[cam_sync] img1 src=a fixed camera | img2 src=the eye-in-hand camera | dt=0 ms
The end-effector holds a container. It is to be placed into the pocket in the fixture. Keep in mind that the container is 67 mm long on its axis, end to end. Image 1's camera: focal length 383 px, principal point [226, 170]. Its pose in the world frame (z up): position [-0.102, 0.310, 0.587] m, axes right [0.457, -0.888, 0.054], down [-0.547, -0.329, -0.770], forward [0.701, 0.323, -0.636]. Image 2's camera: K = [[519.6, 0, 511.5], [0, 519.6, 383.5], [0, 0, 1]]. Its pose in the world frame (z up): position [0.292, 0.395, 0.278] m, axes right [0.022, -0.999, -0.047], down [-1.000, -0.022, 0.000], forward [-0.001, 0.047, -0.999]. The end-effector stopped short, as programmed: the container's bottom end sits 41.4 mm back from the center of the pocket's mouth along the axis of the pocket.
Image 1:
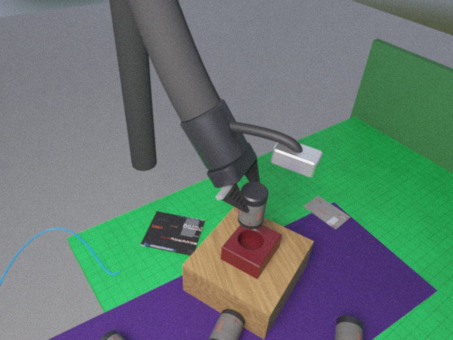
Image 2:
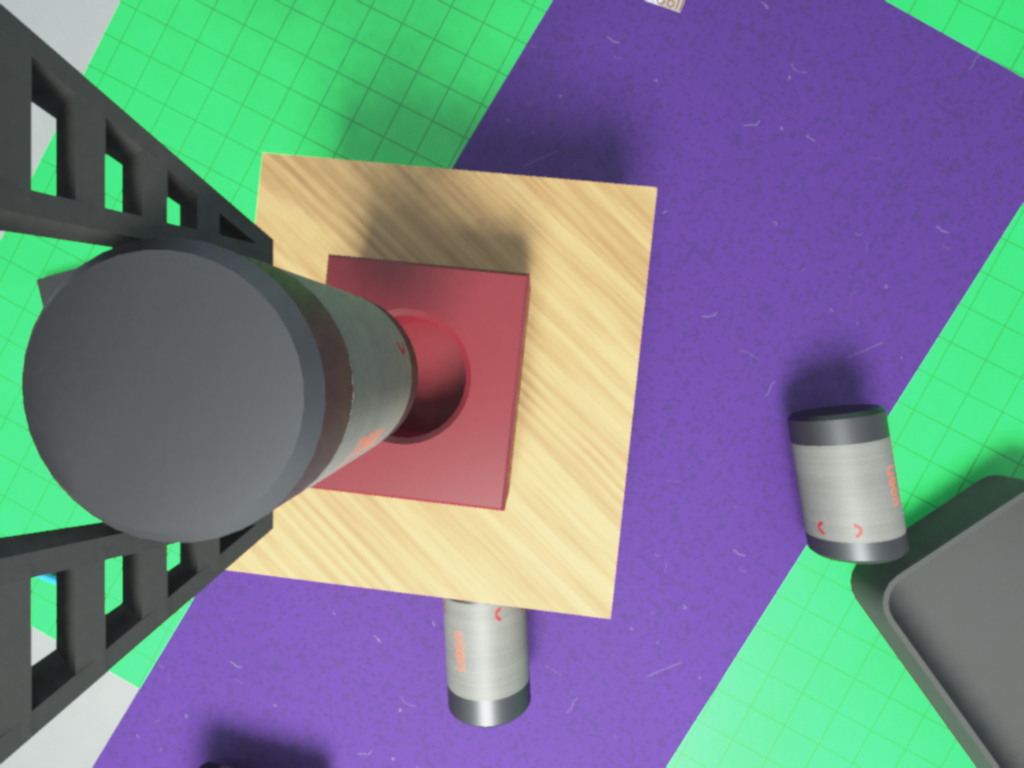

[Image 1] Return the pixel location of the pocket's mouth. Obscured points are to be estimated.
[250, 238]

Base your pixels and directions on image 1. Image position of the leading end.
[250, 219]

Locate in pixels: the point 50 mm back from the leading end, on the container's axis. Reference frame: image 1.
[253, 198]

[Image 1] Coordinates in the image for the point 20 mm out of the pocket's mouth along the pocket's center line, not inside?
[252, 230]

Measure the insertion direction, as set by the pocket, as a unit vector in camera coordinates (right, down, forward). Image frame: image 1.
[-0.05, 0.77, 0.64]

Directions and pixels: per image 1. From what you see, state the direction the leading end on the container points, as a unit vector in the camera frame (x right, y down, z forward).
[-0.06, 0.73, 0.69]

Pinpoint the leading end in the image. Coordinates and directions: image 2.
[341, 373]

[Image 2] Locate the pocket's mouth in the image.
[403, 376]

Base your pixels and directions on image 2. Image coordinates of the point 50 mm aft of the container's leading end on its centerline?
[235, 385]

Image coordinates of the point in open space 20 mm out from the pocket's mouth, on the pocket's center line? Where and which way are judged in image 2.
[386, 375]

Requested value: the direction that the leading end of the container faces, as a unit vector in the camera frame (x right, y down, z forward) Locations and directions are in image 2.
[0.01, -0.06, 1.00]

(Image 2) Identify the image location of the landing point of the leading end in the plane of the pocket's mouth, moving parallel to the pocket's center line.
[387, 376]

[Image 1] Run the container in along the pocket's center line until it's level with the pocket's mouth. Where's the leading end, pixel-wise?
[247, 237]

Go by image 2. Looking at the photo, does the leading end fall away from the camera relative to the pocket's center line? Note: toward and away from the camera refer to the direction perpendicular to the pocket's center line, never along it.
yes

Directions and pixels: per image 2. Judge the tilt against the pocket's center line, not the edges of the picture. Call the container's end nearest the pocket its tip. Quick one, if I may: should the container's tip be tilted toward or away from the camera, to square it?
Toward

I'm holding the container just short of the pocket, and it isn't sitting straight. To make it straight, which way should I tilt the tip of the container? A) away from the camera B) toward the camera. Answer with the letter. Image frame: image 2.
B

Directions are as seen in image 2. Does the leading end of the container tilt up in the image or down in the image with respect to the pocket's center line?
up

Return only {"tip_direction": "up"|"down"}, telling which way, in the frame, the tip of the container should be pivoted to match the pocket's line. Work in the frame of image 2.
{"tip_direction": "down"}

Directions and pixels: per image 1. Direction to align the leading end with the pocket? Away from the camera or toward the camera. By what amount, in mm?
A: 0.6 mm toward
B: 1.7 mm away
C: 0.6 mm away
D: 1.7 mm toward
D

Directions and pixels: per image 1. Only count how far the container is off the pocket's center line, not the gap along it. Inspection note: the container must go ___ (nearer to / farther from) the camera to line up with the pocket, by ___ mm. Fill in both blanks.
Nearer to, 1.7 mm
